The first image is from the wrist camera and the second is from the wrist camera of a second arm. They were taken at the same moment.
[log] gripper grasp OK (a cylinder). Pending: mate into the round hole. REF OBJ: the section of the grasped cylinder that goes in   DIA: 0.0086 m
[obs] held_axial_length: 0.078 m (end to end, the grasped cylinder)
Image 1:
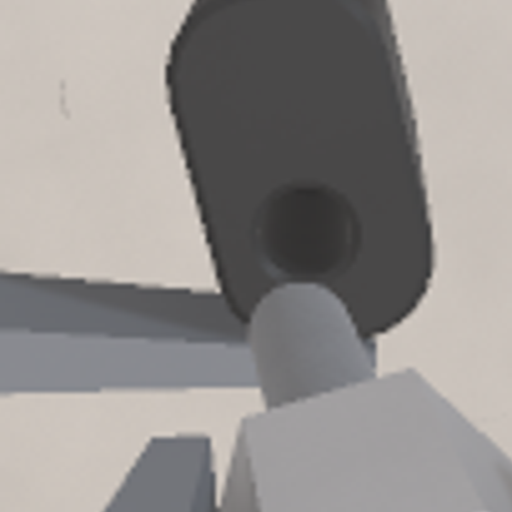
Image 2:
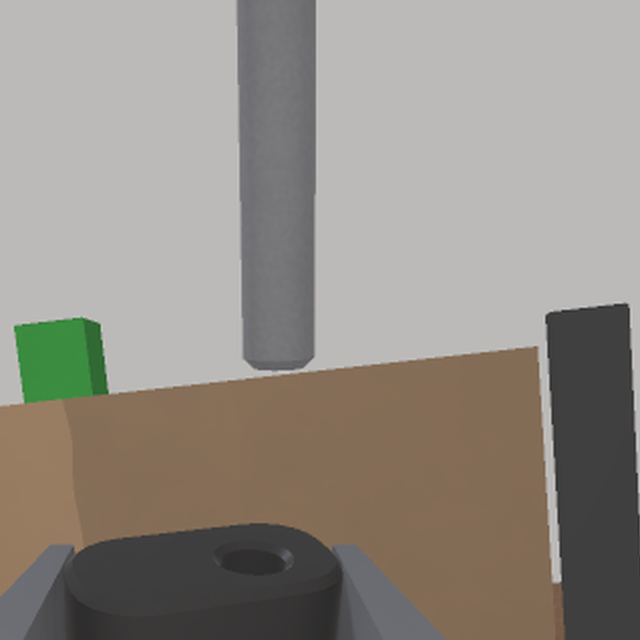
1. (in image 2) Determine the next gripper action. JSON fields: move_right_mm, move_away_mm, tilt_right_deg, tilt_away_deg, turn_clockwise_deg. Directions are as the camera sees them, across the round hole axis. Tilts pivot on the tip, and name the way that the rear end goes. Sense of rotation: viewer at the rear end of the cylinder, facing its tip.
{"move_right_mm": -1.8, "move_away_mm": -0.3, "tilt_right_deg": 4, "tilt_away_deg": -5, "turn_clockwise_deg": 0}
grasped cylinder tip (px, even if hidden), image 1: (298, 328)
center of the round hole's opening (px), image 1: (305, 235)
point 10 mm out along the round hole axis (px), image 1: (303, 262)
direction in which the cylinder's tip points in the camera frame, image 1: [-0.11, -0.22, 0.97]
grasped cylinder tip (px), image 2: (278, 367)
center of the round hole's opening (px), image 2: (253, 557)
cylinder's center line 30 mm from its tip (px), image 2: (276, 96)
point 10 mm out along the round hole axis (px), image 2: (257, 485)
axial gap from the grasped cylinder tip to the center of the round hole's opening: 25.1 mm
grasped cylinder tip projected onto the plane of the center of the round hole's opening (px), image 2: (266, 556)
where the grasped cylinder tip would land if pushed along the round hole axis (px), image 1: (305, 253)
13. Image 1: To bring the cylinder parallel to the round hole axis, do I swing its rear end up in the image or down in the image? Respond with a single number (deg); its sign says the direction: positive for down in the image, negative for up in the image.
3
